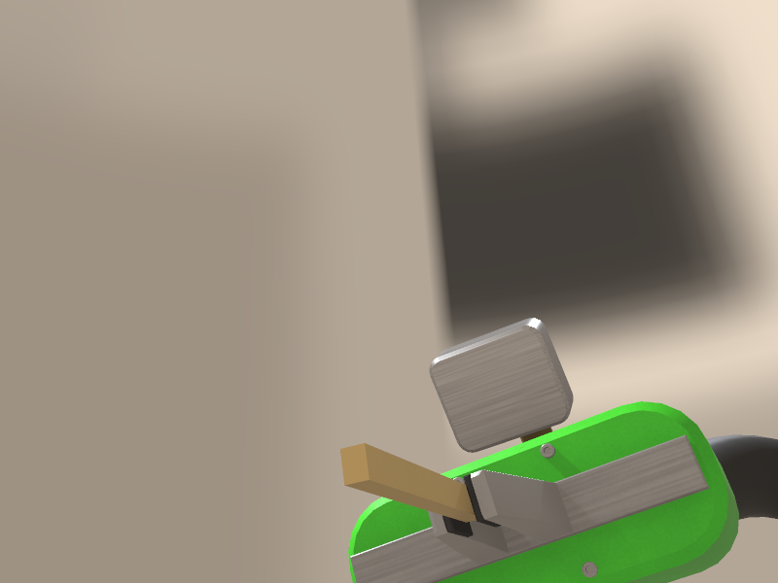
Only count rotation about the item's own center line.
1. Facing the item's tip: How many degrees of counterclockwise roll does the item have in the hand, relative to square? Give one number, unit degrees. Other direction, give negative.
-8
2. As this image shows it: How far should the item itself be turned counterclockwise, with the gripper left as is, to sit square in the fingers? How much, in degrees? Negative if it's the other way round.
8
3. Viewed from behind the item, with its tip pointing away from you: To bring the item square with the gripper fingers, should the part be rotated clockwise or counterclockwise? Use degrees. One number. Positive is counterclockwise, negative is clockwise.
-8
